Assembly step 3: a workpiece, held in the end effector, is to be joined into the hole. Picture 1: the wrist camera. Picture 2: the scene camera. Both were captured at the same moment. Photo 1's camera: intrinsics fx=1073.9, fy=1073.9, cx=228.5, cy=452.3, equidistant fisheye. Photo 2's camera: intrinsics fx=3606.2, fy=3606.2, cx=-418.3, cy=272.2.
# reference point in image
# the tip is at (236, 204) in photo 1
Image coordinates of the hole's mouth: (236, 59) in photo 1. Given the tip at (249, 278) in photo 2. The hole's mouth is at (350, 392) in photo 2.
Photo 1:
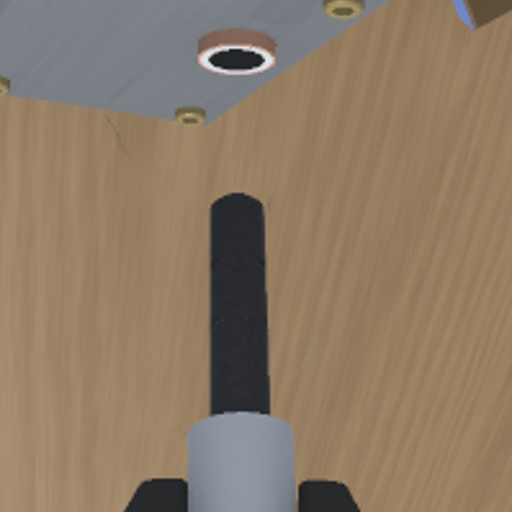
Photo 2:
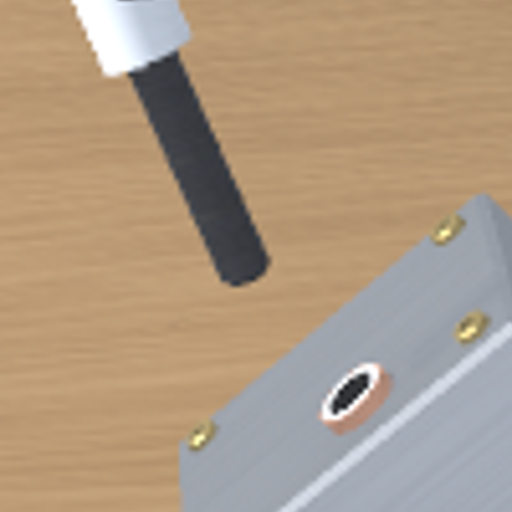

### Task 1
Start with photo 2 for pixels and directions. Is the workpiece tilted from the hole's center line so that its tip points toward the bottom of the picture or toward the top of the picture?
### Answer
down
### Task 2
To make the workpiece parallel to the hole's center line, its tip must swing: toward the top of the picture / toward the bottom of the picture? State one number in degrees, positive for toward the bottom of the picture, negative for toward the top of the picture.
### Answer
-21.5
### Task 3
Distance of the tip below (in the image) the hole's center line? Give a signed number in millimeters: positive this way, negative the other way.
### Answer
-1.6
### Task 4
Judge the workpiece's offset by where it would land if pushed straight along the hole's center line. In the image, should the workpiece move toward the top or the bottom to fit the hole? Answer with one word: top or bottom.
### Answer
bottom
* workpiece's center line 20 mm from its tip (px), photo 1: (239, 351)
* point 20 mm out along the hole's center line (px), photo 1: (234, 213)
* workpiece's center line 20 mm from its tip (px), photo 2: (182, 129)
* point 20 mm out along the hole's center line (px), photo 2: (235, 283)
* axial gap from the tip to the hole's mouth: 19.3 mm
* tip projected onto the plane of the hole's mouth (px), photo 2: (359, 383)
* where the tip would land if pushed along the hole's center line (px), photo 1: (238, 54)
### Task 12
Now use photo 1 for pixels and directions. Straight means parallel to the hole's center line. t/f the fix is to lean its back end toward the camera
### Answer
false
